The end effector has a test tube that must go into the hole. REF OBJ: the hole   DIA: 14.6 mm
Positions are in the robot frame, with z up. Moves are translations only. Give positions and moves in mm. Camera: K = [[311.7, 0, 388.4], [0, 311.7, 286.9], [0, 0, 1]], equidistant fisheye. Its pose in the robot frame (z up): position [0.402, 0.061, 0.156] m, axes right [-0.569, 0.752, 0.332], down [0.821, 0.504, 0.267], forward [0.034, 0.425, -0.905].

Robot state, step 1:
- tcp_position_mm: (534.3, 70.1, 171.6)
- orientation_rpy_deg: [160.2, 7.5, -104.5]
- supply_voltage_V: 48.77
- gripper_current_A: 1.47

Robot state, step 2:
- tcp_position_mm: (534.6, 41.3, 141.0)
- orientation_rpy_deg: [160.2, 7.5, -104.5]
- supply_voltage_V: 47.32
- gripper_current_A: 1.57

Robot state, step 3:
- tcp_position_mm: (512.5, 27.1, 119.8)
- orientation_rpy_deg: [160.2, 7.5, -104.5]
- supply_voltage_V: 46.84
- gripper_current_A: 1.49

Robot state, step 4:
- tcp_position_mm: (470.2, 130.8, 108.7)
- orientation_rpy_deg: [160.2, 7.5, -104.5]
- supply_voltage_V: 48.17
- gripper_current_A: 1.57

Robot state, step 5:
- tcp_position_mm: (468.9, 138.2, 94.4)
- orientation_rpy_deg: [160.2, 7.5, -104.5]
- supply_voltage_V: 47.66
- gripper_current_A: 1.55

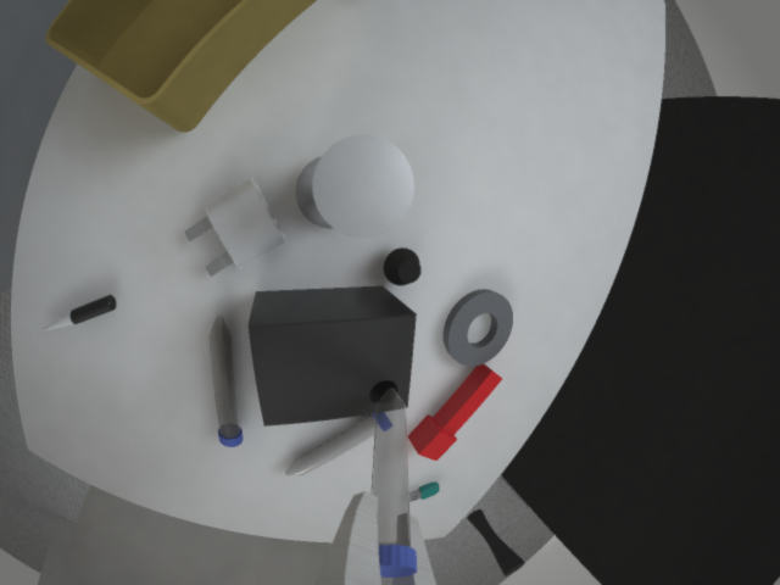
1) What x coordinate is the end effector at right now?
468.9

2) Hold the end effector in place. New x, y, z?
(468.9, 138.2, 94.4)

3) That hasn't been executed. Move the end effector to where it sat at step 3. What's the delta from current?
(43.6, -111.1, 25.4)
